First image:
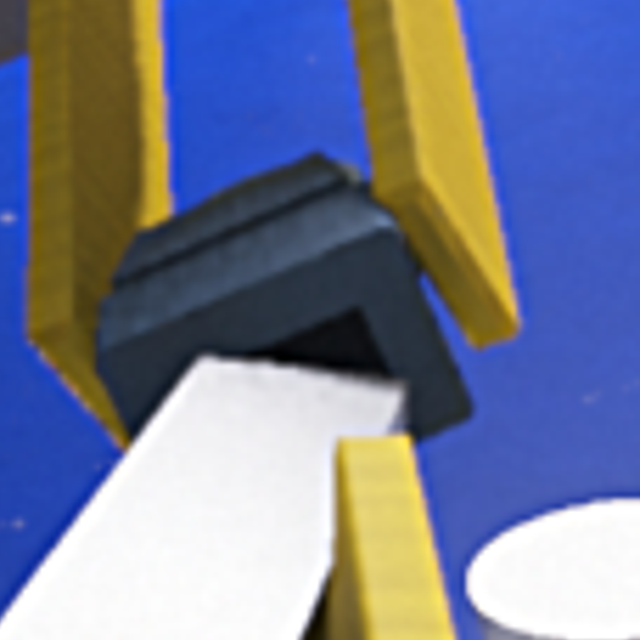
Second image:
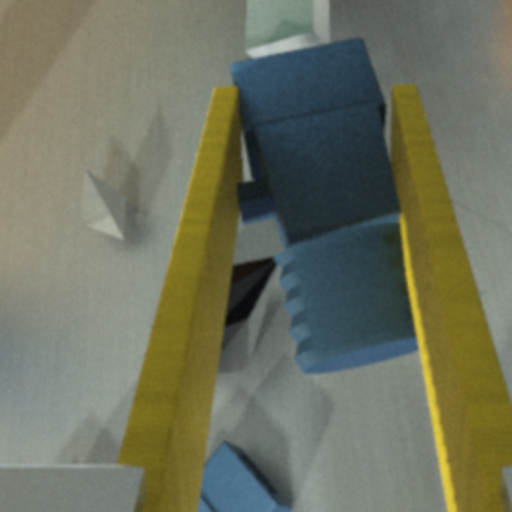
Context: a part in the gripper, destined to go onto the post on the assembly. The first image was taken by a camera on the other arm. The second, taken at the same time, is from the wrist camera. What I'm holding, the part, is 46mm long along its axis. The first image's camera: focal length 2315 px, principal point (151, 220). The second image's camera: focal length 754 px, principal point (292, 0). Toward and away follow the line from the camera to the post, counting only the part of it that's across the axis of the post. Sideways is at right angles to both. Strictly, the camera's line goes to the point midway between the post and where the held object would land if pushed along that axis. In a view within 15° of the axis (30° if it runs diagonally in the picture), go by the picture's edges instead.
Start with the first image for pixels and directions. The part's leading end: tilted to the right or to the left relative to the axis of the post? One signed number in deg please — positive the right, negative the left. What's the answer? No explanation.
12

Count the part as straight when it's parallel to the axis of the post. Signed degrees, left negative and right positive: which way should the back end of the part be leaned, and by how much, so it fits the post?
+12°

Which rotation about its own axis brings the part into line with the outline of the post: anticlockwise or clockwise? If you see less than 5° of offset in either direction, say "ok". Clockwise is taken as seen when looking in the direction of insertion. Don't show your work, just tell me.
Anticlockwise

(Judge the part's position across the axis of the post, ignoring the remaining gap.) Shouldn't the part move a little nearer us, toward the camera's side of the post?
Yes

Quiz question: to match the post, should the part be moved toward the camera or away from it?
Toward it
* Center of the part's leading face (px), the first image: (285, 388)
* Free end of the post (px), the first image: (301, 416)
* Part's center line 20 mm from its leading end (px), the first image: (270, 304)
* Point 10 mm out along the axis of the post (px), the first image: (326, 371)
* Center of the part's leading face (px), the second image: (298, 75)
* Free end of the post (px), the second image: (287, 49)
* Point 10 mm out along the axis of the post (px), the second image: (287, 100)
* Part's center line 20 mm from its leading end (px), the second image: (326, 178)
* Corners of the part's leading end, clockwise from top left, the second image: (229, 61), (363, 35), (361, 87), (238, 113)
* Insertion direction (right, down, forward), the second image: [0.00, -0.82, 0.58]
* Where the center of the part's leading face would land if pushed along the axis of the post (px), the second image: (298, 46)
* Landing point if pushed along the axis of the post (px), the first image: (269, 414)

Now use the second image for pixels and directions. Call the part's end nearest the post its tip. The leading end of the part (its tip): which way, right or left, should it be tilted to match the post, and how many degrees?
Right, 12°

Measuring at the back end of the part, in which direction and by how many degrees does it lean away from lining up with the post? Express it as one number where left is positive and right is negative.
-12°
